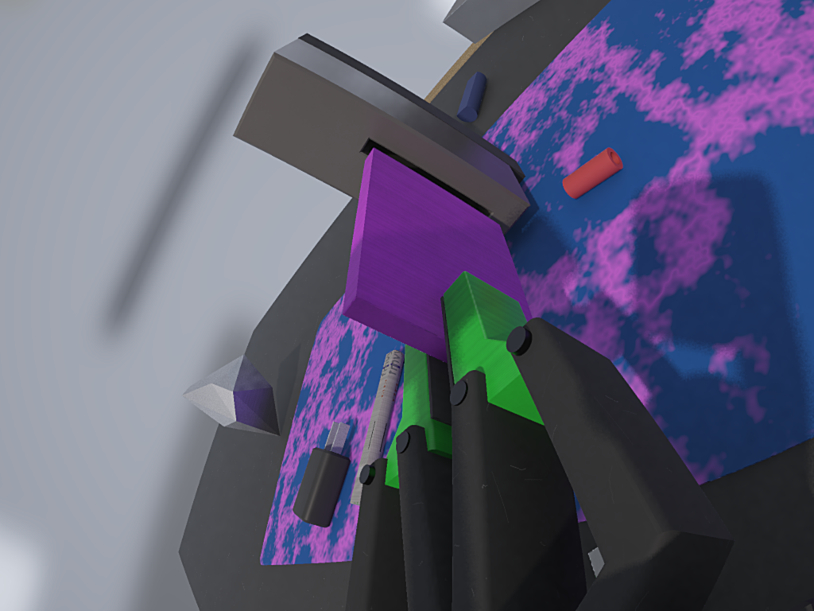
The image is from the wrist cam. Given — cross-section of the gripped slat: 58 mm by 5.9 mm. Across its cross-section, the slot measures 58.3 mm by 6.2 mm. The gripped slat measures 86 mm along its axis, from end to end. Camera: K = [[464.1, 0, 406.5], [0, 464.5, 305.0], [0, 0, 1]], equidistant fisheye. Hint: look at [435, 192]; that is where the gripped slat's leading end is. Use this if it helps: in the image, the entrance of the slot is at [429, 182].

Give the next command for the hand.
Move the gripped slat 1.8 mm left. Then guide it straight in.

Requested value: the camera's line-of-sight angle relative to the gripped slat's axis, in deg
26

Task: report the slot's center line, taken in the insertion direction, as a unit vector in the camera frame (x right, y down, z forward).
[-0.01, -0.63, 0.78]

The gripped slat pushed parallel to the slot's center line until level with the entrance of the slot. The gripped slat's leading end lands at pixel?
[434, 183]

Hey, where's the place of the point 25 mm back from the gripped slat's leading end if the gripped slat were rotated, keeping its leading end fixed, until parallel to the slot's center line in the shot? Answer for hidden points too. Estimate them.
[440, 224]
